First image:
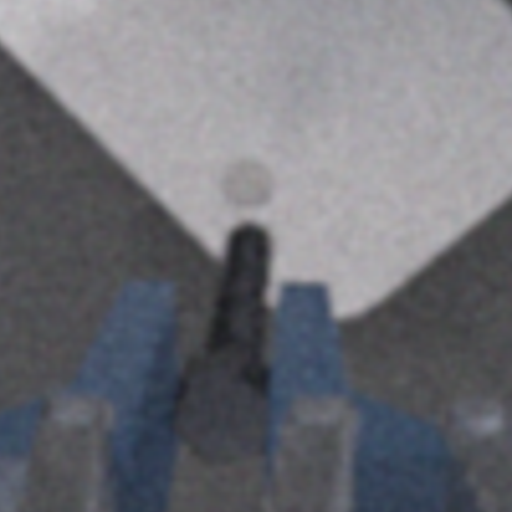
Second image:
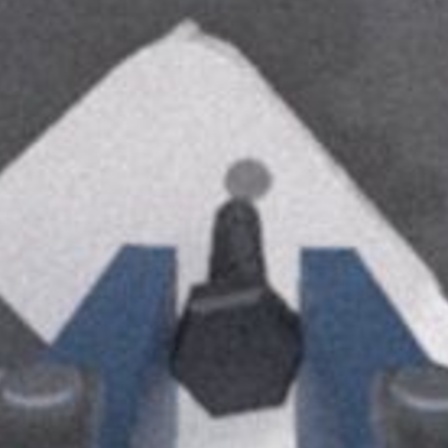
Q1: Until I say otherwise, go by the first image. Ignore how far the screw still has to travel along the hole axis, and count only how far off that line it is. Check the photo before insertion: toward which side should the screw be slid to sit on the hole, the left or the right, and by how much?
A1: The left, 2.0 mm
